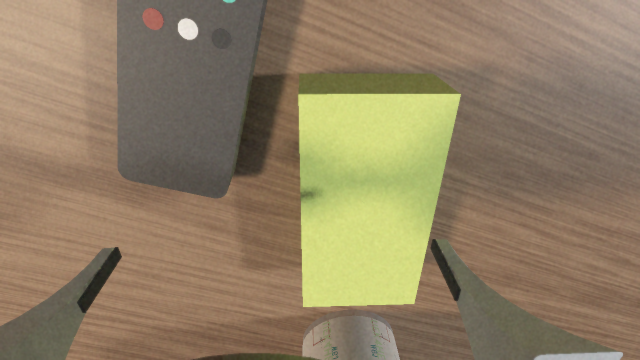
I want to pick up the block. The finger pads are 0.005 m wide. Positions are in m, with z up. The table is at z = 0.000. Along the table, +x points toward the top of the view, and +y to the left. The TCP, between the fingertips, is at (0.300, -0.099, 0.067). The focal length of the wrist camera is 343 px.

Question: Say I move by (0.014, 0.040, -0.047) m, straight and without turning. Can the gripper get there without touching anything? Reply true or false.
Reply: false
